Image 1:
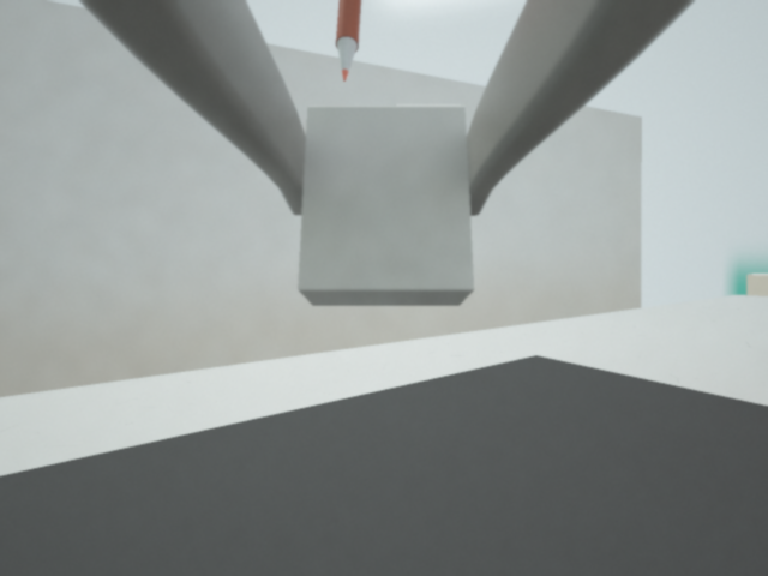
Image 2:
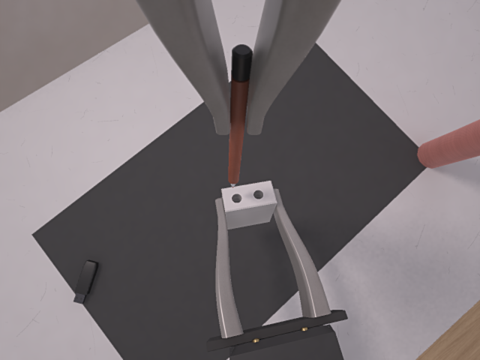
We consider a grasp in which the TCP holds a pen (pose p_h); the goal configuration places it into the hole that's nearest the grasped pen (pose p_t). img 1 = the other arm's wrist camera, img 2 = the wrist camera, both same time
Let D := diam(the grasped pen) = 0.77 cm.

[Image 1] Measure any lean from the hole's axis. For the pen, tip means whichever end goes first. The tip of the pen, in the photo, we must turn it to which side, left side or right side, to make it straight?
right

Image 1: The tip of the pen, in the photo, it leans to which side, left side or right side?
left

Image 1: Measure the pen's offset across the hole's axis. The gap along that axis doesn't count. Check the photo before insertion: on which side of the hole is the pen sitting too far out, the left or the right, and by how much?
The left, 2.4 mm

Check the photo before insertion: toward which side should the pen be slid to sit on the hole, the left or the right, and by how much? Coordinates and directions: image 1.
The right, 2.4 mm

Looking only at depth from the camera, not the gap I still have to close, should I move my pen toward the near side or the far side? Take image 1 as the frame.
Toward the near side.

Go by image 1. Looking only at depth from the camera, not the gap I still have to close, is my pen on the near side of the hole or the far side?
It's on the far side.
